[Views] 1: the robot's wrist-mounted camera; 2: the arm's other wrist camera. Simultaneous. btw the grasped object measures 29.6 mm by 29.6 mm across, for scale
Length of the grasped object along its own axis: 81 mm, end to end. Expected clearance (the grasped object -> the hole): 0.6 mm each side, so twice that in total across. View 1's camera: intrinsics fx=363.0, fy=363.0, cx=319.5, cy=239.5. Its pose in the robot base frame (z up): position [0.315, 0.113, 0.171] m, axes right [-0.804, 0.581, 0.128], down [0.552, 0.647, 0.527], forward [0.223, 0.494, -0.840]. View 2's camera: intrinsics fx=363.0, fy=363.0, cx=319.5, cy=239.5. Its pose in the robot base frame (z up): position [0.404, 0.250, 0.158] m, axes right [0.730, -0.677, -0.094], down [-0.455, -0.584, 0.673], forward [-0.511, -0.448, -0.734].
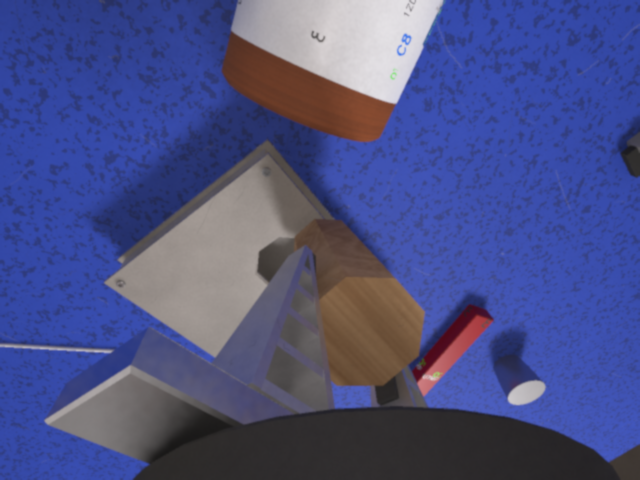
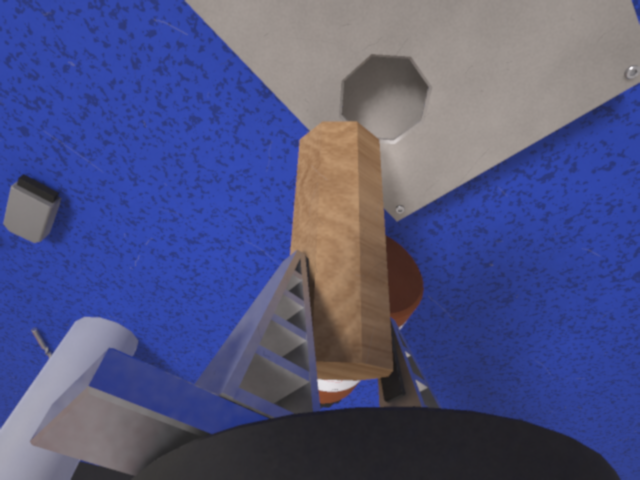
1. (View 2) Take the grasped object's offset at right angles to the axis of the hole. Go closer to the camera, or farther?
Closer.
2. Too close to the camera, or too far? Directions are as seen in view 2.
Too far.
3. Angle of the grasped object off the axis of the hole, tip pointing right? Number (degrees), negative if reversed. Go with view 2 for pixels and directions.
-2
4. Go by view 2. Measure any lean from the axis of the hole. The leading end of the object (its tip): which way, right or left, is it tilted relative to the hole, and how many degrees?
Left, 2°
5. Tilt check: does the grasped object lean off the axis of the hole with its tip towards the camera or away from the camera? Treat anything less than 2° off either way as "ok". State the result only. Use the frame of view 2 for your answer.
Towards
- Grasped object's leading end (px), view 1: x=325, y=250
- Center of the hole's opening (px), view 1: x=288, y=264
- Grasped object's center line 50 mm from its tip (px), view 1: x=343, y=288
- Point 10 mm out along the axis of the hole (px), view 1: x=289, y=277
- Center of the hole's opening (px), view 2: x=383, y=102
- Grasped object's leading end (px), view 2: x=339, y=151
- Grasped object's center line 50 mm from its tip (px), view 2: x=337, y=269
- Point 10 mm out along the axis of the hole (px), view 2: x=384, y=113
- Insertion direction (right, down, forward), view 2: [0.09, -0.67, 0.73]
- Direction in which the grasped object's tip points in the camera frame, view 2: [0.04, -0.87, 0.48]
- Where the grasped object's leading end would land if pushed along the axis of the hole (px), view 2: x=340, y=139
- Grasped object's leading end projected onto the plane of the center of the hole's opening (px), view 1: x=322, y=239
